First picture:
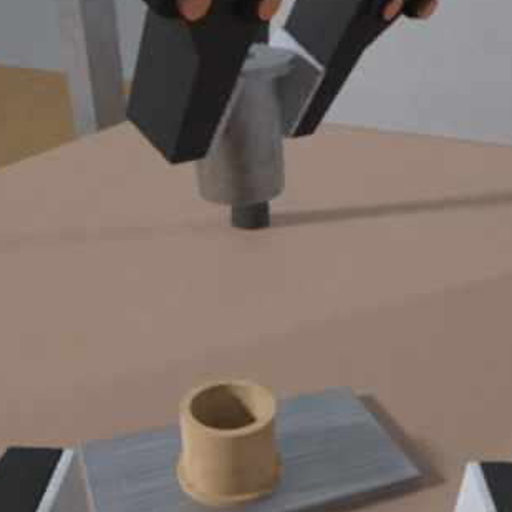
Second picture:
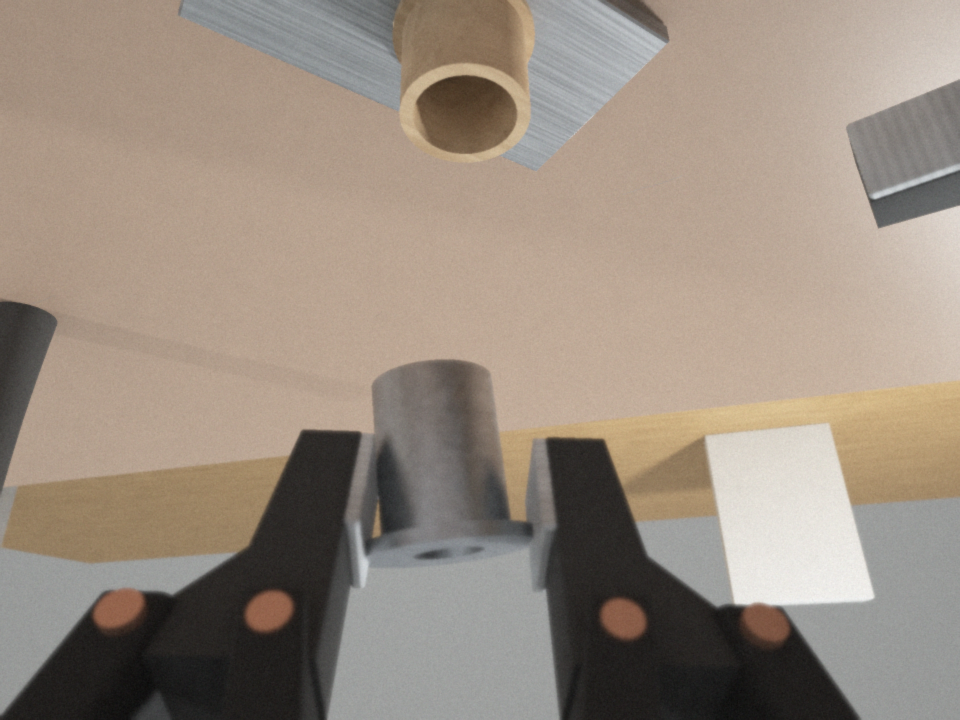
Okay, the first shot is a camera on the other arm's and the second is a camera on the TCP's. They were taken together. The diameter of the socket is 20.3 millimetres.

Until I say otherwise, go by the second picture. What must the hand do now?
Swing the held bushing's tail end 6° left, pivoting on its leading end. Move the held bushing 6.1 mm right and 0.5 mm to the far side. Then guide it straight in.
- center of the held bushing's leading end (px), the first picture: (242, 188)
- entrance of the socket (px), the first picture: (228, 405)
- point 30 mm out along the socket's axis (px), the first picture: (225, 305)
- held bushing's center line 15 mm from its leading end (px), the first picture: (235, 116)
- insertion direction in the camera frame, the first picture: [-0.04, 0.82, 0.58]
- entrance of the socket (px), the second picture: (465, 117)
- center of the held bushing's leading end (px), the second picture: (432, 384)
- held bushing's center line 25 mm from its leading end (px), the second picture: (448, 546)
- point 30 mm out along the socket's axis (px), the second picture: (467, 245)
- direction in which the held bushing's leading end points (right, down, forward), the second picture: [-0.12, -0.91, 0.39]
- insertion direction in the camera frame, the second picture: [-0.02, -0.90, 0.43]
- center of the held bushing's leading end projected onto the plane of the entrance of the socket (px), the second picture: (434, 115)
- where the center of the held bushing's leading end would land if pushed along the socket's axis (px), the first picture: (244, 396)
